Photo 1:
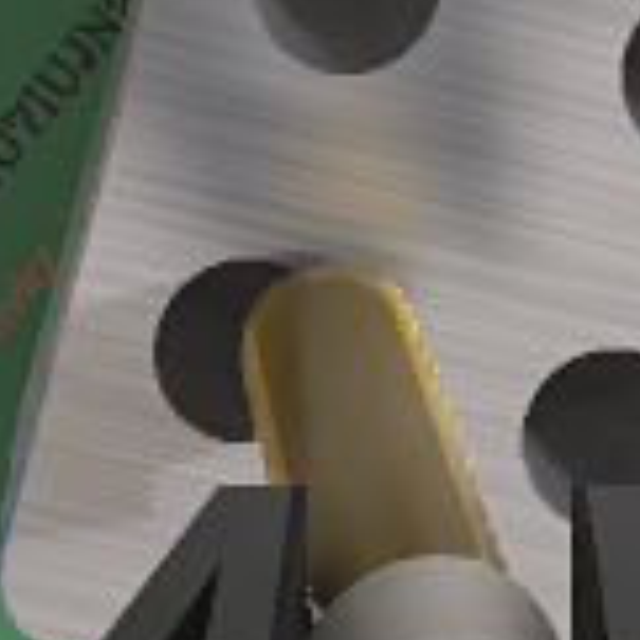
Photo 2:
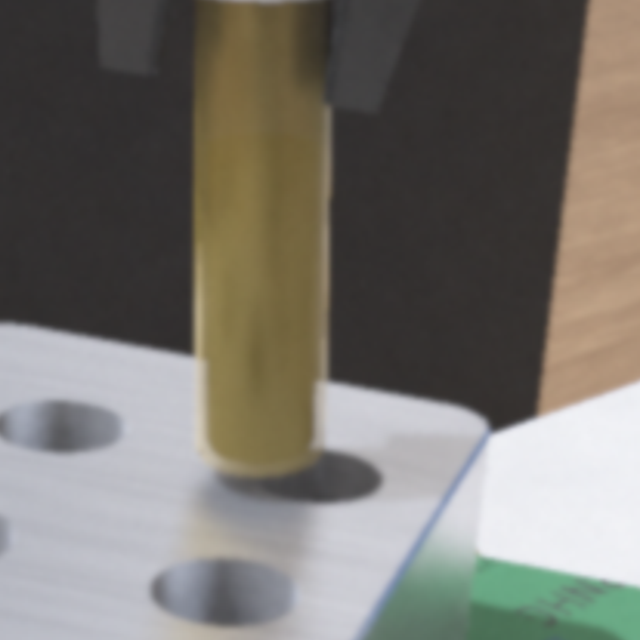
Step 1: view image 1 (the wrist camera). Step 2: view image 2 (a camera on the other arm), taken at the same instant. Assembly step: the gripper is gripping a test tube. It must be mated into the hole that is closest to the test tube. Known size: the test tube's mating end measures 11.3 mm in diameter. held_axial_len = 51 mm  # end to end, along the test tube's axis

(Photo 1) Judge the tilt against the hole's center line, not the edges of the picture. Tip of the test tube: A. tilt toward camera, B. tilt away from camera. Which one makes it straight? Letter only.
B
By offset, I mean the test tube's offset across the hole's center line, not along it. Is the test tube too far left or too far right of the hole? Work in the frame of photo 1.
right
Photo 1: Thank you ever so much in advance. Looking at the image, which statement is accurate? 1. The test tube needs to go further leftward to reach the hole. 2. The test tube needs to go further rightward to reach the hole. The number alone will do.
1
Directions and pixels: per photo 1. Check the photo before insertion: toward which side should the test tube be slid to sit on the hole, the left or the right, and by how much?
The left, 5.2 mm
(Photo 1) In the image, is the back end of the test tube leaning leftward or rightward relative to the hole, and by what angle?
Rightward, 4.4°
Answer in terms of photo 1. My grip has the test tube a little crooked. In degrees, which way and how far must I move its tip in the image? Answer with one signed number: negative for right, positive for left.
-4.4°
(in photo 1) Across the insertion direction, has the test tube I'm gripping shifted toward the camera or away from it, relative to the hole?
It has shifted toward the camera.
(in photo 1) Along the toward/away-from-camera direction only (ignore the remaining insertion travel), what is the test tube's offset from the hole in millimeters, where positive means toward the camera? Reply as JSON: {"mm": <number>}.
{"mm": 0.7}
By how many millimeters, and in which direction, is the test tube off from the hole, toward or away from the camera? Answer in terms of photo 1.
0.7 mm toward the camera
